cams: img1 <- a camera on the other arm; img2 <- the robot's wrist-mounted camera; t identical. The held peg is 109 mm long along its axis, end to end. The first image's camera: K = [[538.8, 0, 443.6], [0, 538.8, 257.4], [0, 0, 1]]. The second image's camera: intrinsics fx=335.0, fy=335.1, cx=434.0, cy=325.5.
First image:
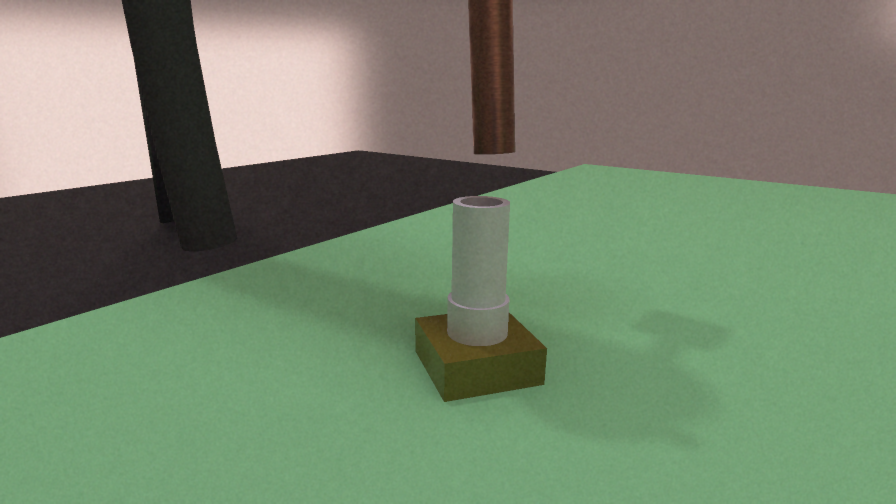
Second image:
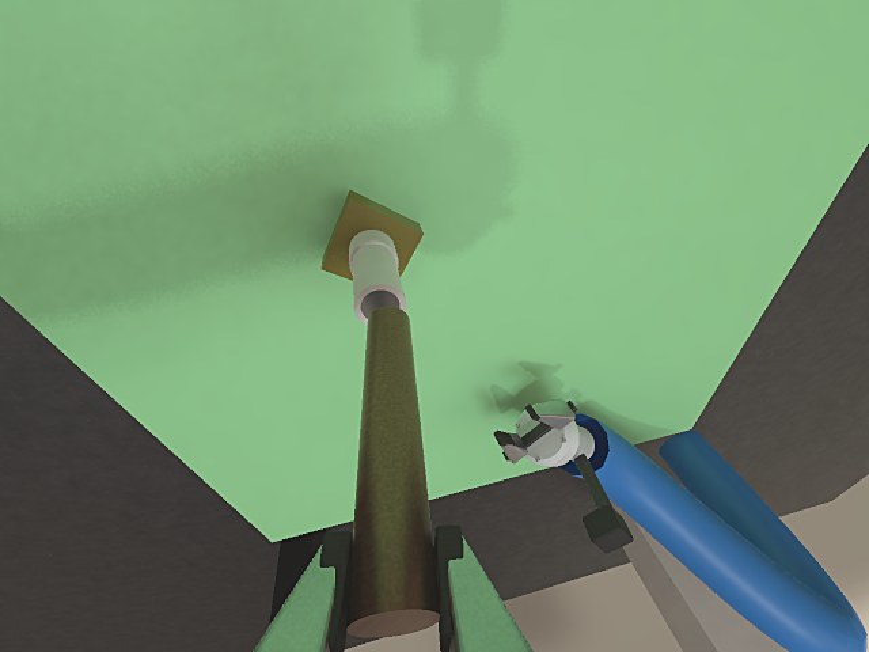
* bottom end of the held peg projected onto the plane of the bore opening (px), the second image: [384, 297]
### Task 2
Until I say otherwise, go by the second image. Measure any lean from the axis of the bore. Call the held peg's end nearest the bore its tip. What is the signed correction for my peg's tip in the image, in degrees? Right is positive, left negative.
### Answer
-5.0°
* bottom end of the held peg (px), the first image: [494, 152]
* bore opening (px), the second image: [380, 306]
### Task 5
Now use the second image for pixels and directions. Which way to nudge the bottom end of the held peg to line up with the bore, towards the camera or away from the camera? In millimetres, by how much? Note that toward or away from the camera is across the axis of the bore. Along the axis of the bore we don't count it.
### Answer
away, 5.3 mm
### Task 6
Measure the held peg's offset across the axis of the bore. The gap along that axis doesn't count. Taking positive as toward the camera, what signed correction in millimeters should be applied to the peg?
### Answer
-5.3 mm
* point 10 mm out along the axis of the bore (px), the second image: [382, 317]
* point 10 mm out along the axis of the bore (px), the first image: [482, 181]
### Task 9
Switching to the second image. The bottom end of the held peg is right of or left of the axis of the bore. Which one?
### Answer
right
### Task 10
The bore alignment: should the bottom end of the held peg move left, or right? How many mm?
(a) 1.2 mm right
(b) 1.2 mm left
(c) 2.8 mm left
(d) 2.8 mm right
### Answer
c
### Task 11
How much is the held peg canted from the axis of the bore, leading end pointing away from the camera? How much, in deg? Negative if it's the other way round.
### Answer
0.5
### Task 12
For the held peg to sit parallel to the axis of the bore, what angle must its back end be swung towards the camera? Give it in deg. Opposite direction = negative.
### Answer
-0.5
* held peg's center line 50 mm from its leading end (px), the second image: [390, 407]
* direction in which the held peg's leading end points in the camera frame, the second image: [-0.12, -0.60, 0.79]
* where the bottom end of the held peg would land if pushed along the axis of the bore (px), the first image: [492, 200]
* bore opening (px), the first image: [481, 201]
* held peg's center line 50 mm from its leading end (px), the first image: [491, 41]
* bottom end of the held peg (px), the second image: [388, 323]
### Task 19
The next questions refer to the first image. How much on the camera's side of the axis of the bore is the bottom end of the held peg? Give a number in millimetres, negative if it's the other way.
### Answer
-2.7
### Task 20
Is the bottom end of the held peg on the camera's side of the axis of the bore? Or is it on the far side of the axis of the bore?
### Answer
far side
